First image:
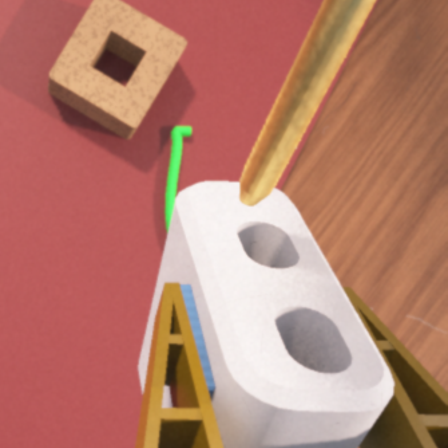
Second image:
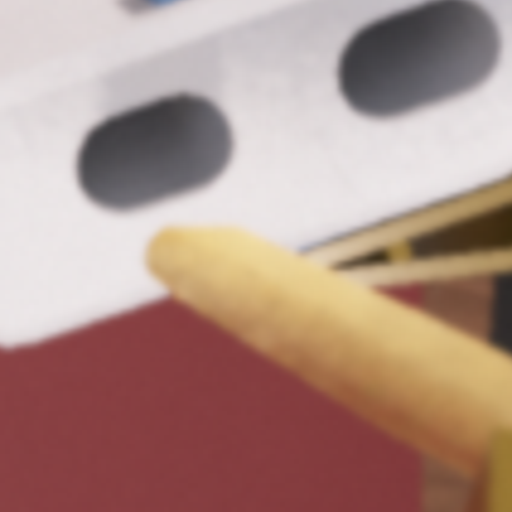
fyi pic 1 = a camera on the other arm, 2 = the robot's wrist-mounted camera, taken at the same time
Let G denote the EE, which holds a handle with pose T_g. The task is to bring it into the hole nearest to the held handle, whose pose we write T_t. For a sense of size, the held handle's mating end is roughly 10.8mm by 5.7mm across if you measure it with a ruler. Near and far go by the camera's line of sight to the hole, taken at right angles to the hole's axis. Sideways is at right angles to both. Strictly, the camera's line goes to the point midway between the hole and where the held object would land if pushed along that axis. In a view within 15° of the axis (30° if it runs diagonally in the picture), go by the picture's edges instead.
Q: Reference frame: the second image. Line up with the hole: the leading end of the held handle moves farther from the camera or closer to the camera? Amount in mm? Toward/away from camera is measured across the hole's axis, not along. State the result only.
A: closer, 6.1 mm

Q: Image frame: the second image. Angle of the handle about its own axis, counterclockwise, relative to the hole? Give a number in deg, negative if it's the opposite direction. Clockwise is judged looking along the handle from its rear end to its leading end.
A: -23

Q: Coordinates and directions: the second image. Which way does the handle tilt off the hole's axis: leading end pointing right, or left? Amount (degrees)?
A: left, 11 deg

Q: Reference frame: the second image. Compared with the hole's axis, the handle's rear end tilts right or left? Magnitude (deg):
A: right, 11 deg

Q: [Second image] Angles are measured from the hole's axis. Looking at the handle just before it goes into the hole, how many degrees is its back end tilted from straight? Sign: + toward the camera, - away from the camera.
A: +2°

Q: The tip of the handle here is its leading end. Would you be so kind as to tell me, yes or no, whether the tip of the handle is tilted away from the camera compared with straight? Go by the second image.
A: Yes
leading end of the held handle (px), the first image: (249, 194)
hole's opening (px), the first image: (267, 243)
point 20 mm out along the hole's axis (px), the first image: (301, 147)
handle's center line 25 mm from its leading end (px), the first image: (314, 67)
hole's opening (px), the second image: (154, 155)
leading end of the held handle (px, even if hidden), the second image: (188, 248)
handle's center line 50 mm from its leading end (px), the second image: (403, 370)
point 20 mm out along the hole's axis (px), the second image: (185, 215)
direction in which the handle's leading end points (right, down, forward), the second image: [-0.14, -0.26, 0.96]
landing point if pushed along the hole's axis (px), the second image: (171, 215)
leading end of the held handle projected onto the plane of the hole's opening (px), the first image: (234, 242)

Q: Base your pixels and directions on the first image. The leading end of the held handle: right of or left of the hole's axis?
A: left
